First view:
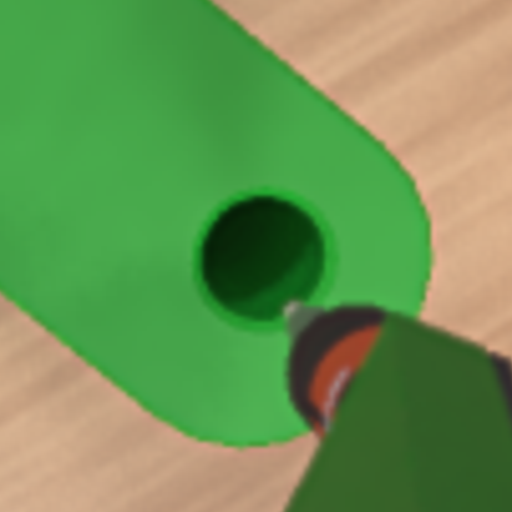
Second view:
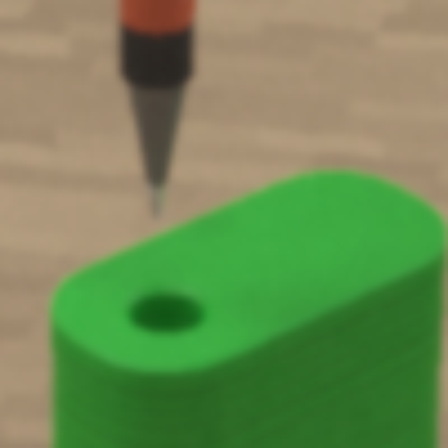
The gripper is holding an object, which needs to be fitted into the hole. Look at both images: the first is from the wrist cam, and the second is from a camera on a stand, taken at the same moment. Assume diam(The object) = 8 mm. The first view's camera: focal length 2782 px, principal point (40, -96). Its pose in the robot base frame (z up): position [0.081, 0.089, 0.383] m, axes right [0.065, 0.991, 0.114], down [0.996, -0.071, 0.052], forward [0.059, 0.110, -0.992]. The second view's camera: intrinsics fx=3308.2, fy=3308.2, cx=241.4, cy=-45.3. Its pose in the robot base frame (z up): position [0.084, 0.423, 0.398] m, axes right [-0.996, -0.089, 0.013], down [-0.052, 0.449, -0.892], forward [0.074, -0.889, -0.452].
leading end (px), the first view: (290, 310)
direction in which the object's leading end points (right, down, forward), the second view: [-0.01, 0.89, 0.45]
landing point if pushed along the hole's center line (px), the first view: (257, 277)
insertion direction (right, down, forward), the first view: [-0.11, -0.05, 0.99]
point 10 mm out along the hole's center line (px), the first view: (296, 288)
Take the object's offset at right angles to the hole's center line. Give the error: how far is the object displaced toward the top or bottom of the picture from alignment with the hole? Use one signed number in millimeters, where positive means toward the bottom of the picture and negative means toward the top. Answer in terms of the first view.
+1.2 mm
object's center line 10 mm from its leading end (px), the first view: (325, 343)
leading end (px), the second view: (156, 217)
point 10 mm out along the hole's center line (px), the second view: (166, 229)
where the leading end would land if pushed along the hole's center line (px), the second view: (156, 304)
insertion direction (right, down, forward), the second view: [-0.01, 0.89, 0.45]
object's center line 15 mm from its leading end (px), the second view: (157, 95)
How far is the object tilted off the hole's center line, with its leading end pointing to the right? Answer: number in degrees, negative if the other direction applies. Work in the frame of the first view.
0
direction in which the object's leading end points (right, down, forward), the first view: [-0.11, -0.05, 0.99]
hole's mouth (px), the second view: (166, 308)
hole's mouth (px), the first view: (265, 260)
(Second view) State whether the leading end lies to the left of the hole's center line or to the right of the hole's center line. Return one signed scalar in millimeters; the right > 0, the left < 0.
-1.1
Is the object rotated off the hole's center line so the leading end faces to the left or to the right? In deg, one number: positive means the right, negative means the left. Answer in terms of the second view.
0
